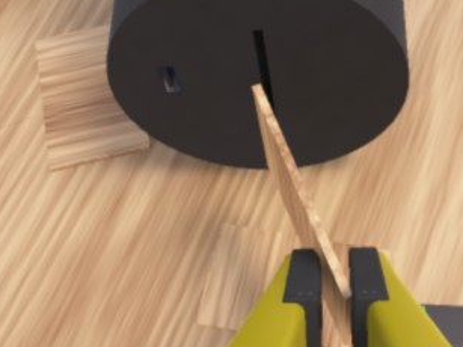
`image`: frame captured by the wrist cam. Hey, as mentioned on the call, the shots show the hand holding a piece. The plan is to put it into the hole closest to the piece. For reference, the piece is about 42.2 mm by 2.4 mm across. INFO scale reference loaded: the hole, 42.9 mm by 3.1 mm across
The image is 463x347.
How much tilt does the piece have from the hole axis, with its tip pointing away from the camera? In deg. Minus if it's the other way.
3
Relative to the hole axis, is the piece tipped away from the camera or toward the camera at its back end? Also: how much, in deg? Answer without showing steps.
3 degrees toward
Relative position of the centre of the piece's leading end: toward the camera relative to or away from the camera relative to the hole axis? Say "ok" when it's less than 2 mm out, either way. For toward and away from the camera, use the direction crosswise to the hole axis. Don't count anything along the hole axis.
ok
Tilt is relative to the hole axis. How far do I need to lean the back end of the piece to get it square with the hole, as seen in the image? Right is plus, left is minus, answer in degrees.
-20°
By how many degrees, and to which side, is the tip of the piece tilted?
20° to the left
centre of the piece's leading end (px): (264, 128)
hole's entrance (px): (265, 77)
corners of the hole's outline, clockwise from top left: (252, 30), (262, 29), (275, 115), (267, 116)
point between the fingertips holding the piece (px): (335, 283)
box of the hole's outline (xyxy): [252, 29, 275, 116]
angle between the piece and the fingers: 52 degrees
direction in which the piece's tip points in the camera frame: [-0.36, -0.86, 0.36]
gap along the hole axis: 19.8 mm
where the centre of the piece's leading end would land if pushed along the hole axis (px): (265, 77)
